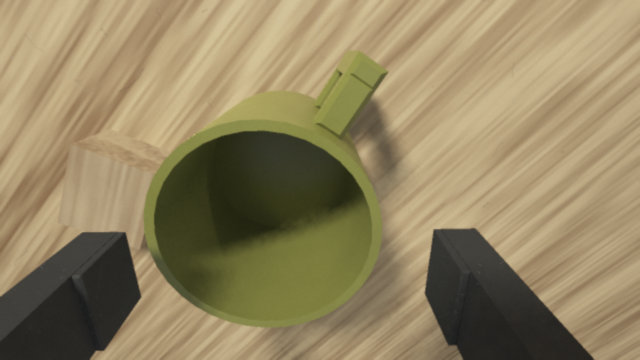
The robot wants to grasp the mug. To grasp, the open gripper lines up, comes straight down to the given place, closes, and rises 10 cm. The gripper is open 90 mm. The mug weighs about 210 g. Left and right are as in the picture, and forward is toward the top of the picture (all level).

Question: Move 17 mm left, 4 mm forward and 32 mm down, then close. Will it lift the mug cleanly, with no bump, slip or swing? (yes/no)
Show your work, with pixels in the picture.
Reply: Open fingertips: (130, 206) and (360, 204)
Their height above the table: 61 mm
Way in: a finger hits the mug at (374, 194).
Answer: no

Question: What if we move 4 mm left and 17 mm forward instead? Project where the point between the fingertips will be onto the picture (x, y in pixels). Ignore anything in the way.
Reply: (267, 213)
